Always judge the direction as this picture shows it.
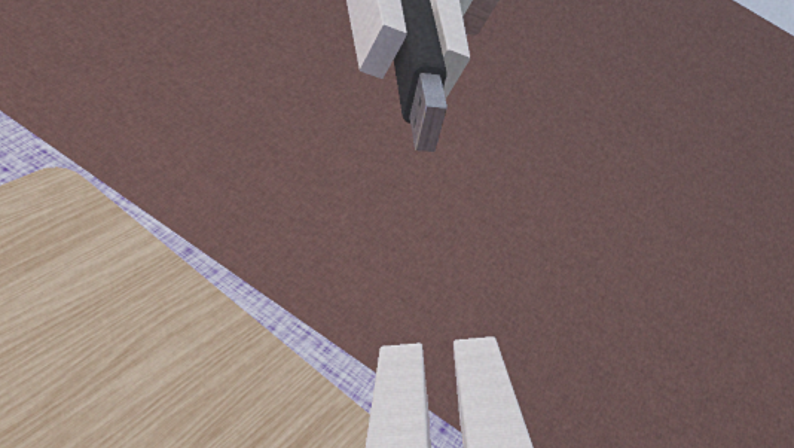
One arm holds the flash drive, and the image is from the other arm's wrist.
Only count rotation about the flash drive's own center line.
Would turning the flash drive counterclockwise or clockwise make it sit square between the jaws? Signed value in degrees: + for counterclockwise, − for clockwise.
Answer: -15
